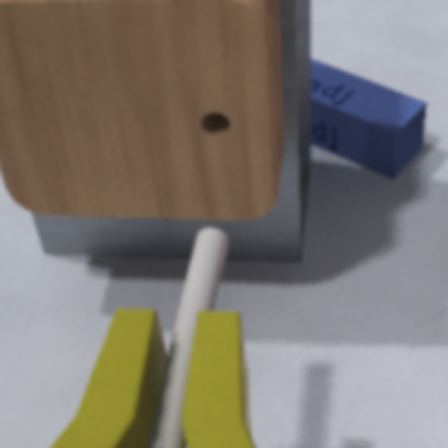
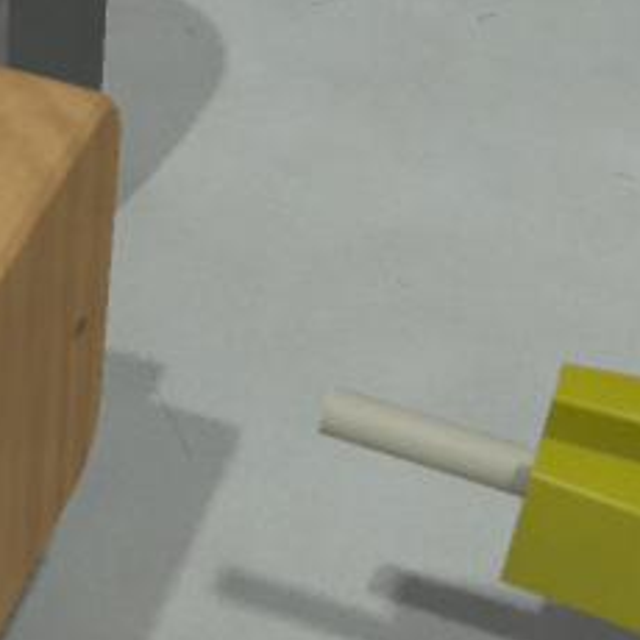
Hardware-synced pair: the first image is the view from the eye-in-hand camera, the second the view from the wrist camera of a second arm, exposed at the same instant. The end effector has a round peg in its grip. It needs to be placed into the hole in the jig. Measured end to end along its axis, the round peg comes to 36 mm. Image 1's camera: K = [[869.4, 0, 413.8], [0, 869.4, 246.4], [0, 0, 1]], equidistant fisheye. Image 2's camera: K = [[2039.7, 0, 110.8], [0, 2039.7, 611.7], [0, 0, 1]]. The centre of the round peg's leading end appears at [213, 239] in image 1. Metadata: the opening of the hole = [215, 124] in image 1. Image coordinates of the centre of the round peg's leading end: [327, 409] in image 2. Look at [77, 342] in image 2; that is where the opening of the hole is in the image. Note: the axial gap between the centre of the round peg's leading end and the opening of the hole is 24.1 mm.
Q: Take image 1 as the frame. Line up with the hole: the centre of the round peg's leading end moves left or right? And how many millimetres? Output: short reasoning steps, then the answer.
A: Tip at [213, 239], hole at [215, 124]
Gap along the axis ≈ 24.1 mm
Pushed straight in, it lands at [234, 136]
Its miss has a component of 20.7 px right
Scale that way ≈ 6.04 px/mm
Offset = 20.7 / 6.04 = 3.4 mm
So: Left, 3.4 mm
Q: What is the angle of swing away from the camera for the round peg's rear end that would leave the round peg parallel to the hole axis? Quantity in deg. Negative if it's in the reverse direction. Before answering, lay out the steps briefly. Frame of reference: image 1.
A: Tip at [213, 239]
30 mm back along its center line: [173, 413]
If it were straight, that would be at [182, 413]
The difference has a component of 2.2 px away from the camera
At about 4.33 px/mm, that's 2.2 / 4.33 = 0.5 mm
Its rear end leans asin(0.5 / 30) = 1° that way, so its tip points towards the camera
So: -1
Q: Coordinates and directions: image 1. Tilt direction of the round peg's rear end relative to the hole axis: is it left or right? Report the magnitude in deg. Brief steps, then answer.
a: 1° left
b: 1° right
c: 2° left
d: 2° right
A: Tip at [213, 239]
30 mm back along its center line: [173, 413]
If it were straight, that would be at [182, 413]
The difference has a component of 8.3 px left
At about 8.09 px/mm, that's 8.3 / 8.09 = 1.0 mm
Its rear end leans asin(1.0 / 30) = 2° that way, so its tip points right
So: c
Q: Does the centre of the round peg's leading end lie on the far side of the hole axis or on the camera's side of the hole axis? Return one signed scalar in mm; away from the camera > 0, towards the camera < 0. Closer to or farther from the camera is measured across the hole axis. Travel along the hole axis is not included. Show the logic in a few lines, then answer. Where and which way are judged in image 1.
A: Image 1: tip at [213, 239], hole at [215, 124]
Image 2: tip at [327, 409], hole at [77, 342]
Let g be the gap along the axis, d the offset away from image 1's camera, and s the offset to the right in image 1
s ≈ 3.4 mm
In image 1 it looks 16.3 mm out along the axis: 0.63 g + 0.78 d - 0.01 s = 16.3
In image 2 it looks 24.4 mm out along the axis: 0.97 g + 0.11 d + 0.2 s = 24.4
Solving: g = 24.3 mm, d = 1.3 mm
So: 1.3
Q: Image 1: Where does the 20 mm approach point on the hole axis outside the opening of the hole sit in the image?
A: [196, 207]
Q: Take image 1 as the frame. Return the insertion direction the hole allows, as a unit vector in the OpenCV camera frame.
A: [-0.02, -0.71, 0.70]
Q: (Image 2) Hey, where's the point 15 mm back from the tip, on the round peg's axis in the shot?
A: [480, 457]
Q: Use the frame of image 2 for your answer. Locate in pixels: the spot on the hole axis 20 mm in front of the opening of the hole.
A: [279, 398]
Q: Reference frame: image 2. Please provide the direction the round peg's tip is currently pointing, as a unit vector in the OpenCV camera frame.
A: [-0.93, -0.32, 0.20]
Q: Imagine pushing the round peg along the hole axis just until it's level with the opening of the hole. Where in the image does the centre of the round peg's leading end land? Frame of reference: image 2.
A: [87, 342]
